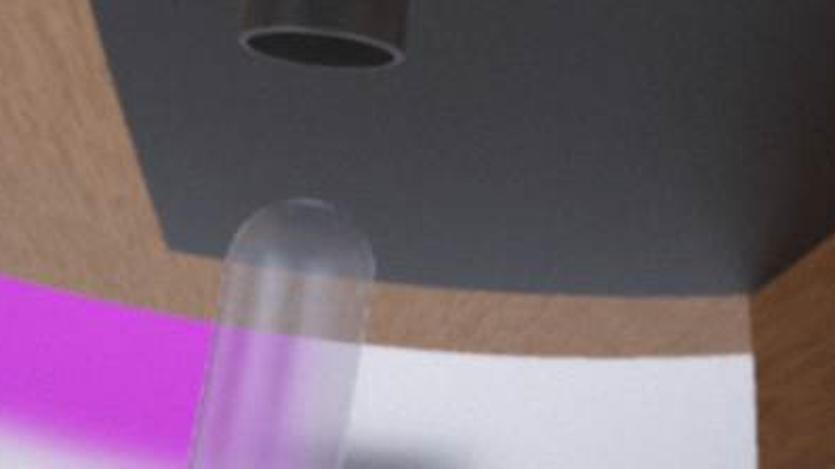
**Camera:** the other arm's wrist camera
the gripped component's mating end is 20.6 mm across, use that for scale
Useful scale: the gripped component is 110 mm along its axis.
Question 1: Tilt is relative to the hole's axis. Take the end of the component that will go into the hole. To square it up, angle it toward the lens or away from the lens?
Toward the lens
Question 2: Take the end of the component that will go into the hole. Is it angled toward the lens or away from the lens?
Away from the lens
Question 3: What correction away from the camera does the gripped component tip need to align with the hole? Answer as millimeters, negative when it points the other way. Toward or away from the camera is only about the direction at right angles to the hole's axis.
-2
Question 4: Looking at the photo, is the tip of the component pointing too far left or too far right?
It's pointing too far right.
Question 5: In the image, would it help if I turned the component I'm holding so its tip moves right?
No
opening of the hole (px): [320, 51]
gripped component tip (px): [311, 201]
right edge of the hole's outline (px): [394, 59]
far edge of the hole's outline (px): [318, 66]
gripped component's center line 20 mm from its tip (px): [288, 336]
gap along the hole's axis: 22 mm
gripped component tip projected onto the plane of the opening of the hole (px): [330, 55]
